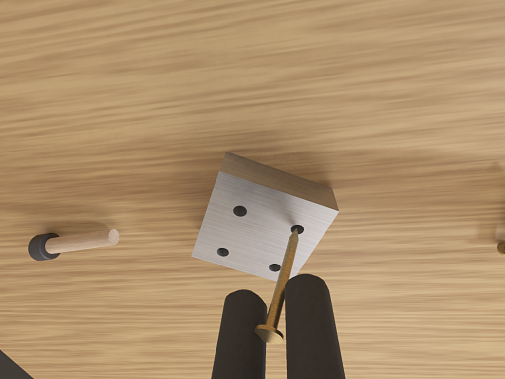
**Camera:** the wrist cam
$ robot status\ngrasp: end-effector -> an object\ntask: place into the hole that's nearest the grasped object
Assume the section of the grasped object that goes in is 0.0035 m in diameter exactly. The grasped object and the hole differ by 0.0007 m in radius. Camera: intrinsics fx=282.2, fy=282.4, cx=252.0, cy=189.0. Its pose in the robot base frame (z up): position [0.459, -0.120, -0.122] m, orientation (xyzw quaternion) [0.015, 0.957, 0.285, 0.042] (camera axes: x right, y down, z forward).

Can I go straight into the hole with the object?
Not yet. Tilt the object's rear end 14° right and 4° towards the camera, pivoting on its tip. Move the object 1 mm away from the camera. Then push it straight in.
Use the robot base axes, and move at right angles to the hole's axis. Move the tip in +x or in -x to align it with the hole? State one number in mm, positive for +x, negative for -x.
0
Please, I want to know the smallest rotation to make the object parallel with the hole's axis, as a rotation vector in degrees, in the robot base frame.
[5, -14, 0]
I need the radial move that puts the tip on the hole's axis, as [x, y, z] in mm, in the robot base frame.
[-0.3, 0.6, 0.0]
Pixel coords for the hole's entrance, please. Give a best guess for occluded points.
(297, 229)
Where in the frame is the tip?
(296, 228)
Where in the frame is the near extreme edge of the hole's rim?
(296, 224)
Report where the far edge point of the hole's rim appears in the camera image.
(297, 234)
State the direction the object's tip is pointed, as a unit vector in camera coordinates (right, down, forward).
[0.30, -0.60, 0.74]
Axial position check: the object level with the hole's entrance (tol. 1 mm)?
yes
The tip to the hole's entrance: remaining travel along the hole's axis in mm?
0 mm
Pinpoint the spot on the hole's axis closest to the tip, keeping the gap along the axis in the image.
(297, 230)
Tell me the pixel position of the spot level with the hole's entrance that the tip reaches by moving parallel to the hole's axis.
(296, 228)
